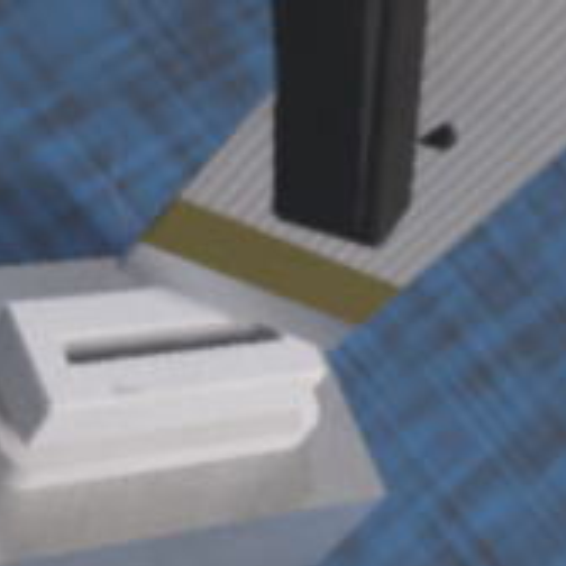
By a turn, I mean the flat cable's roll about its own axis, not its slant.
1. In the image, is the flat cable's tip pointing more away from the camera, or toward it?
away
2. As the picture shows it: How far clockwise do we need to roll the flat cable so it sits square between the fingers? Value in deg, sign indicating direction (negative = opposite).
32
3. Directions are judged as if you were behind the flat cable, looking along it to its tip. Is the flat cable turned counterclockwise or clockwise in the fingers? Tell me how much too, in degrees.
32 deg counterclockwise
